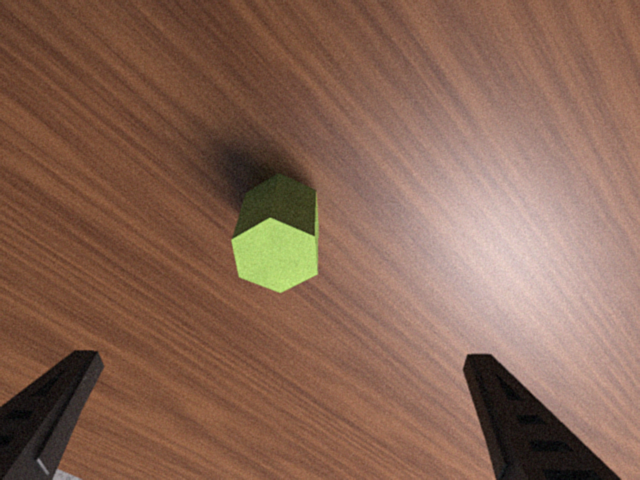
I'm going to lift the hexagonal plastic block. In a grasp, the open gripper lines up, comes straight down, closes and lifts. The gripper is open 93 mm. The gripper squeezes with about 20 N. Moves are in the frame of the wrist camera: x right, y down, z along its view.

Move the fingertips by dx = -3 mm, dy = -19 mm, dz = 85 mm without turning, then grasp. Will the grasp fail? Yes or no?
Yes

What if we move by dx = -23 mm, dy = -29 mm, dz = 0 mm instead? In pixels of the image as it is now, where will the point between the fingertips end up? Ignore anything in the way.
(192, 245)

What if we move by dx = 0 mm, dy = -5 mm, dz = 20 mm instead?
(288, 324)

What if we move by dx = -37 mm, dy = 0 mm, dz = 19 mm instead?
(164, 341)

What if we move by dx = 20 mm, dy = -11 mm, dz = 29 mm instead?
(352, 301)
